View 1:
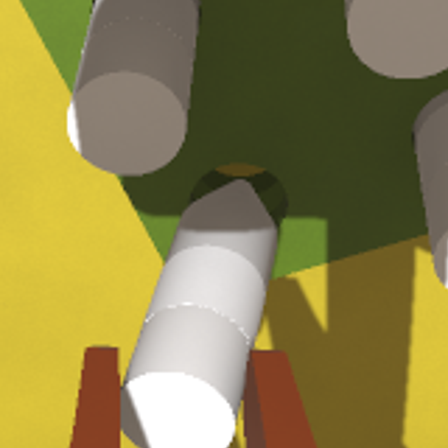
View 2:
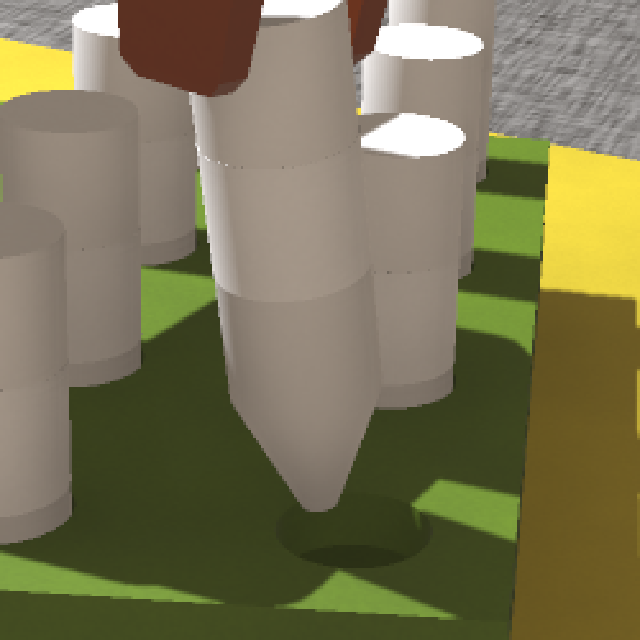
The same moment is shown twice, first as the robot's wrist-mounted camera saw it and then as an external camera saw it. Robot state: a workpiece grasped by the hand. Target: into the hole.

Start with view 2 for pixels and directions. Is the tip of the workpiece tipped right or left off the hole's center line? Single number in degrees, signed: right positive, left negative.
7
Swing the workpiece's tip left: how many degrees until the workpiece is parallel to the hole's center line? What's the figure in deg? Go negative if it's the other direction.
7
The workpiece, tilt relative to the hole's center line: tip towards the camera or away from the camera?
Away
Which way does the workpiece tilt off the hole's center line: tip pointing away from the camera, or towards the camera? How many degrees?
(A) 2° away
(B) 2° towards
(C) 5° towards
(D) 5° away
D
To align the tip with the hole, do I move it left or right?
Right
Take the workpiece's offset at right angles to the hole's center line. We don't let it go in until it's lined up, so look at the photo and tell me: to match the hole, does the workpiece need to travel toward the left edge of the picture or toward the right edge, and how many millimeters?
Toward the right edge, 3.8 mm
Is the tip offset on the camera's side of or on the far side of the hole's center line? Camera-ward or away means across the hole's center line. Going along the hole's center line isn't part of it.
Far side
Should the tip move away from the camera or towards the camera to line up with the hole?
Towards
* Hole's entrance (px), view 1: [238, 205]
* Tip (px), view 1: [240, 189]
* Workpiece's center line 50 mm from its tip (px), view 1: [186, 377]
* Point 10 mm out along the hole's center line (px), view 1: [236, 239]
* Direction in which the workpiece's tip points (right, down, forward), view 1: [0.27, -0.63, 0.73]
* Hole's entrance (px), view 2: [354, 529]
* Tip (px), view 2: [319, 501]
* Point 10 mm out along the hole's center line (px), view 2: [356, 447]
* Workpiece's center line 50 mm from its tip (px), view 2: [271, 79]
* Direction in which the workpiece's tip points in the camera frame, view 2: [0.02, 0.88, 0.48]
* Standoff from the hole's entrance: 2.0 mm
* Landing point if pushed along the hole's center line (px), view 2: [319, 517]
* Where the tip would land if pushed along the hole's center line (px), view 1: [240, 183]
